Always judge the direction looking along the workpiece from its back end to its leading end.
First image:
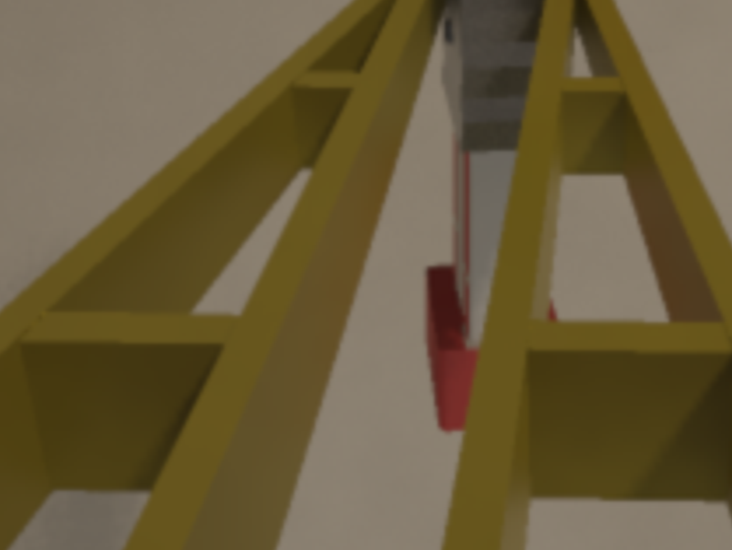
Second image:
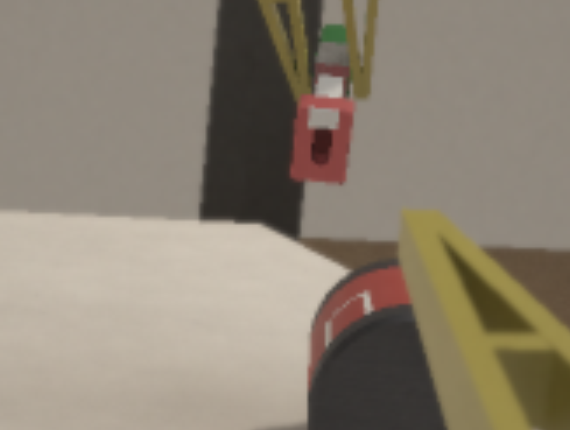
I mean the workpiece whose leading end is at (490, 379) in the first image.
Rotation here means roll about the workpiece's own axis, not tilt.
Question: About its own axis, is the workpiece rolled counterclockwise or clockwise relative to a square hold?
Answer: counterclockwise
